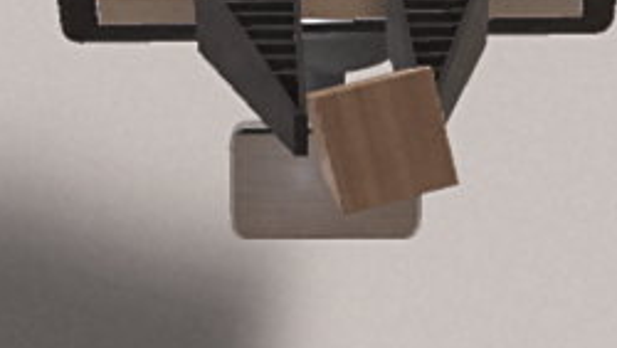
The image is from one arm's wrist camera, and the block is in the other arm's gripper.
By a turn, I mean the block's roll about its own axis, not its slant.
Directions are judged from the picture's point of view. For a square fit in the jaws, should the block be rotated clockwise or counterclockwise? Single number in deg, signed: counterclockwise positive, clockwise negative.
-13

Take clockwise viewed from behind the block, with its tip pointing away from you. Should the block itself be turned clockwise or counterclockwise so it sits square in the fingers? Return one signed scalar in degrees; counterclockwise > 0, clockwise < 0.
13

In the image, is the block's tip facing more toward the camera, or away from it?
Toward
